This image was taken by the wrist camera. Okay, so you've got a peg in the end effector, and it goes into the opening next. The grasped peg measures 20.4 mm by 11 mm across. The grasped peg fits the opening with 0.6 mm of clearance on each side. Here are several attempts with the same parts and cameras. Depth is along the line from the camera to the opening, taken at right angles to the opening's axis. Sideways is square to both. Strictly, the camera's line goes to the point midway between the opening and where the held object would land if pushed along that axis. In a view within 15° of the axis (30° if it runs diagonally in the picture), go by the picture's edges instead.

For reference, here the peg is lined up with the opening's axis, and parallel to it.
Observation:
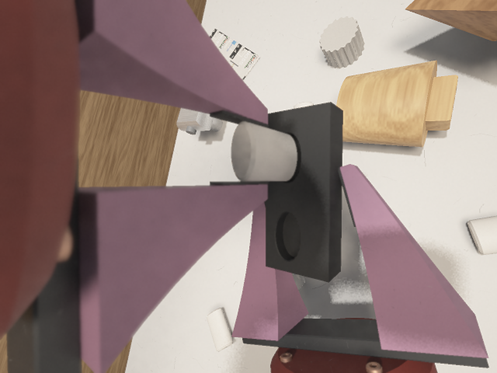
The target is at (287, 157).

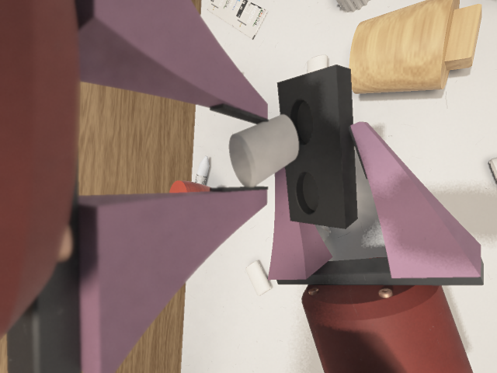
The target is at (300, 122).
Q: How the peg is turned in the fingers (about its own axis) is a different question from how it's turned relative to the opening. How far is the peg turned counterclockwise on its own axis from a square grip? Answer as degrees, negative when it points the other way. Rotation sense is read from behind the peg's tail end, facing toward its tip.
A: -0.3
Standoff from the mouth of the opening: 16.2 mm

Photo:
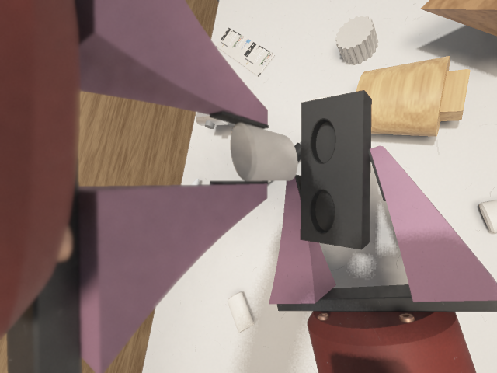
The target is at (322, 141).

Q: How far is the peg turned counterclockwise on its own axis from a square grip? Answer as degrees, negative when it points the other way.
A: 13.4
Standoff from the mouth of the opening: 23.2 mm

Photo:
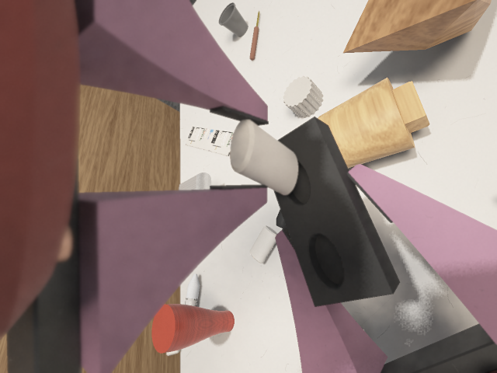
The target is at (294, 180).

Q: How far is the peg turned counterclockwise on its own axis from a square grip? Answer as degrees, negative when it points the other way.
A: 8.1
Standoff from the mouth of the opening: 2.2 mm

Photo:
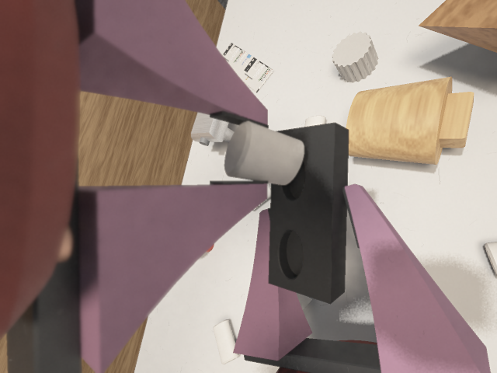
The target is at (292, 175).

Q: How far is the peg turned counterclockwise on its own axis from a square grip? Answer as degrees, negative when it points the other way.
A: -24.6
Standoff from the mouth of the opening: 3.2 mm

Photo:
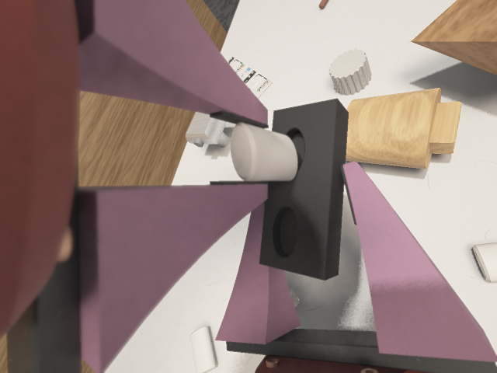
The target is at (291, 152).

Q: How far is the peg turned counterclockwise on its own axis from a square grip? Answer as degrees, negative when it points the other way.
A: 12.3
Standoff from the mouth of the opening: 1.6 mm

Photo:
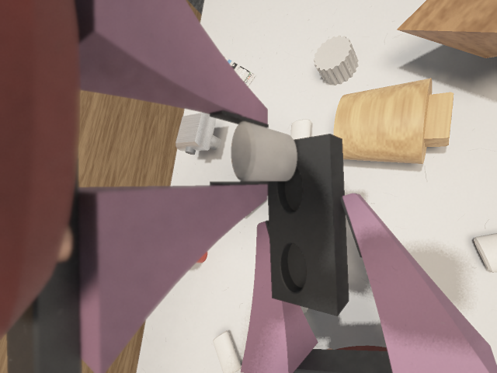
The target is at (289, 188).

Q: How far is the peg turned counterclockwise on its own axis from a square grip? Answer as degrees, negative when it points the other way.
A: 0.0
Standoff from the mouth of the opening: 0.4 mm
